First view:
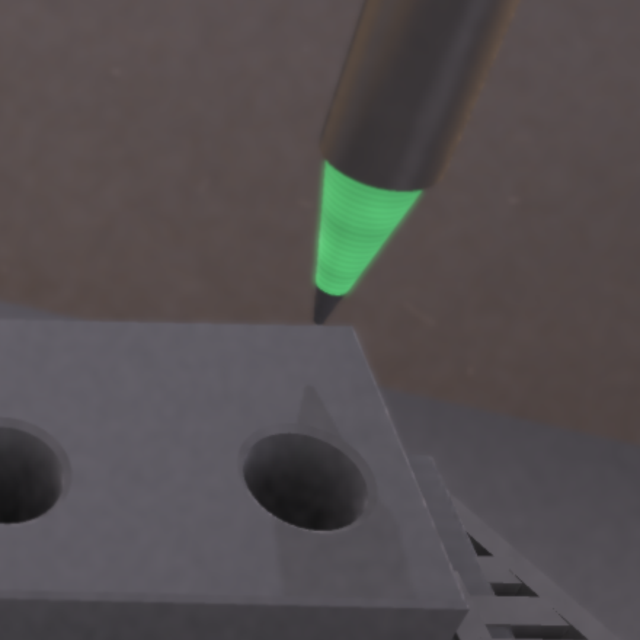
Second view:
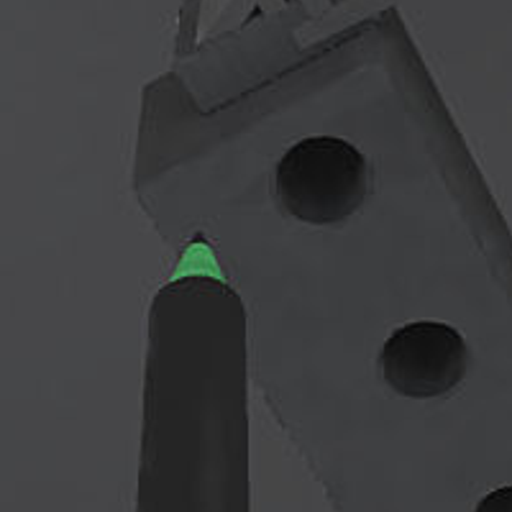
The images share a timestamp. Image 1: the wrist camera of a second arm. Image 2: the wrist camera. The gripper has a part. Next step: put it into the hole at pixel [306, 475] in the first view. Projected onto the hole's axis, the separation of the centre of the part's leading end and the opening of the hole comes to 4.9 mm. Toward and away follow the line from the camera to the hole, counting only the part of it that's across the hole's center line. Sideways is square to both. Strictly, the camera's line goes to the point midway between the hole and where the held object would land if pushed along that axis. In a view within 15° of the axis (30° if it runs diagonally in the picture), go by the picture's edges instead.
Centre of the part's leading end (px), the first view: [318, 321]
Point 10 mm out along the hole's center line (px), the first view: [338, 391]
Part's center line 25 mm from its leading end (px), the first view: [410, 77]
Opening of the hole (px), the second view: [322, 183]
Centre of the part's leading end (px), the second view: [198, 236]
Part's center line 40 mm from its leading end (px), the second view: [194, 437]
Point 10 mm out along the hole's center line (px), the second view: [324, 226]
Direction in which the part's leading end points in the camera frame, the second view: [0.03, -0.62, 0.78]
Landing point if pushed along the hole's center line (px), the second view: [200, 215]
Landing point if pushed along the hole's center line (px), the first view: [305, 360]
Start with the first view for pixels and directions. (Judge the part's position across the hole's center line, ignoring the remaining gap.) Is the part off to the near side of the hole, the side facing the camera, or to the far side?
far
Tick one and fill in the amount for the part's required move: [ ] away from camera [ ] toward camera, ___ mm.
Toward camera, 12.8 mm
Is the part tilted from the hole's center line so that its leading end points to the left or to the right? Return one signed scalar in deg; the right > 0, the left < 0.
-1
